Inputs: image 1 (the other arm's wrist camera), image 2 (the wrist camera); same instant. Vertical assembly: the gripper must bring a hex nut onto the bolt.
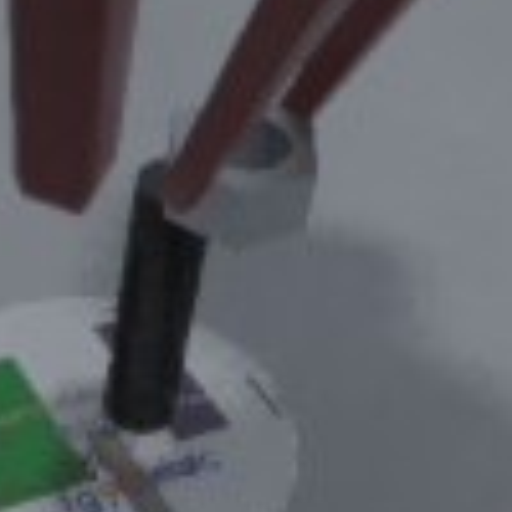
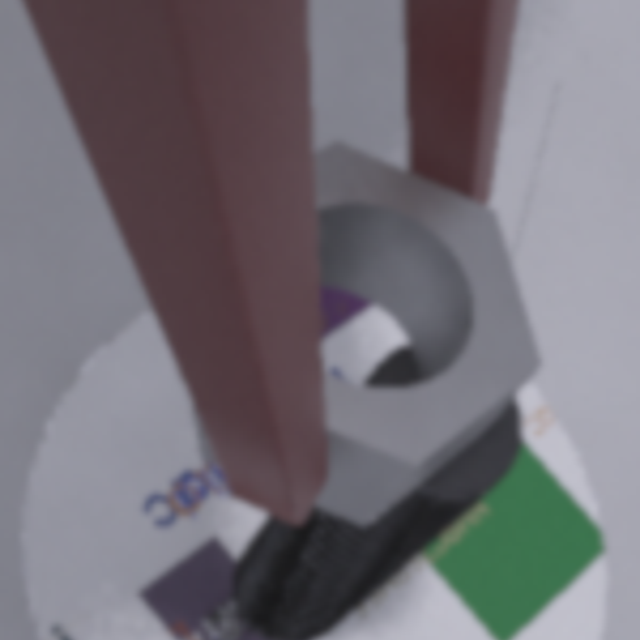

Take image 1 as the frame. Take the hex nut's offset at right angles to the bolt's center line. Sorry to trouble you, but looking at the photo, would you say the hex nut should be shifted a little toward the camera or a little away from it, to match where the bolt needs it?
away
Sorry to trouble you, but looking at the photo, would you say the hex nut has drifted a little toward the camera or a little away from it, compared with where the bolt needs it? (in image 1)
toward
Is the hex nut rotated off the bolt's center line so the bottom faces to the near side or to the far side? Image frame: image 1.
Far side
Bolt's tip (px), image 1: [177, 180]
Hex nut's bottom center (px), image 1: [233, 198]
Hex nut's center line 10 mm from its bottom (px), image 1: [241, 156]
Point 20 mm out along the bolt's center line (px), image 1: [192, 92]
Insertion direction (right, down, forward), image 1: [-0.07, 0.77, 0.64]
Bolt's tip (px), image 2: [446, 415]
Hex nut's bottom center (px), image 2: [328, 369]
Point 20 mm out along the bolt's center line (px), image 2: [534, 316]
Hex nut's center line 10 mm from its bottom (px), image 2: [361, 314]
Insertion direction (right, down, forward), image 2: [-0.30, 0.45, 0.84]
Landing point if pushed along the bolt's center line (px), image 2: [326, 372]
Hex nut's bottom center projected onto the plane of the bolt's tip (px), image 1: [232, 201]
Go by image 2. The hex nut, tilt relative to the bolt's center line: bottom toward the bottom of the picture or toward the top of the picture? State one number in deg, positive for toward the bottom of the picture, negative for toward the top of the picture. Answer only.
+2
